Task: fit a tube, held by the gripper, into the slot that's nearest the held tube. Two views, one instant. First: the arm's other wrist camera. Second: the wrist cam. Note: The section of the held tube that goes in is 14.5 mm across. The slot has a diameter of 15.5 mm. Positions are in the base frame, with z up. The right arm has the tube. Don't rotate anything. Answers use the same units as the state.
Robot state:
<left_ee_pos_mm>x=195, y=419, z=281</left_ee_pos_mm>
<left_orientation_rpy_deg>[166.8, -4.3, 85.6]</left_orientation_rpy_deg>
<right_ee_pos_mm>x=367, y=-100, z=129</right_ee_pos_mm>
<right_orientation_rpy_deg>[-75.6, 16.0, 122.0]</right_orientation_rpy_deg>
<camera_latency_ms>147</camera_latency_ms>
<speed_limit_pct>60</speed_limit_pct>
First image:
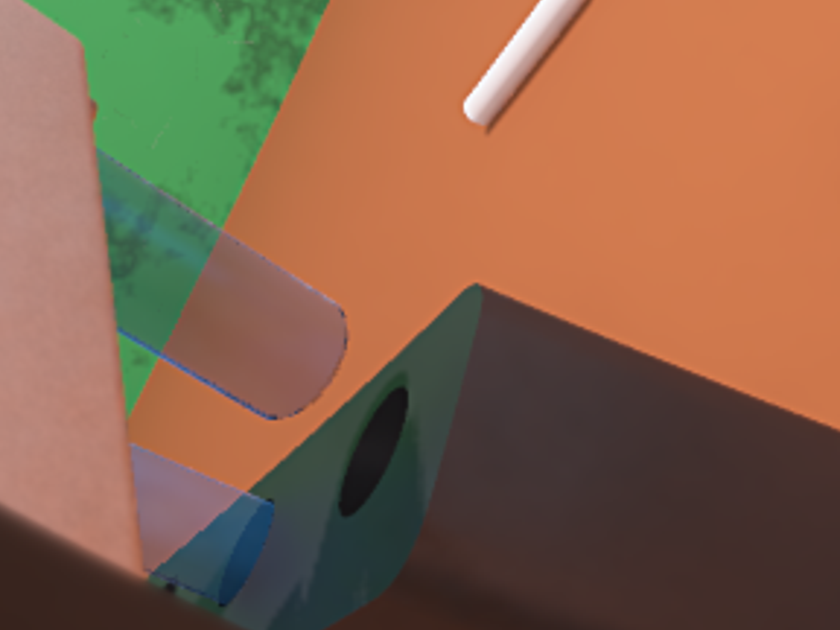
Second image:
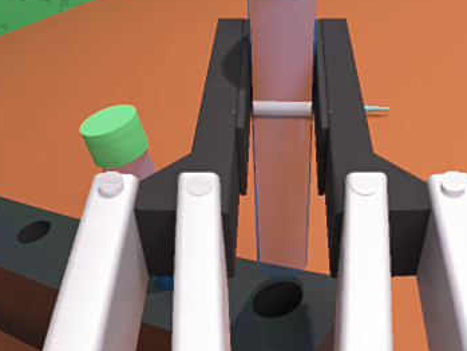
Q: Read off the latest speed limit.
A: 60%
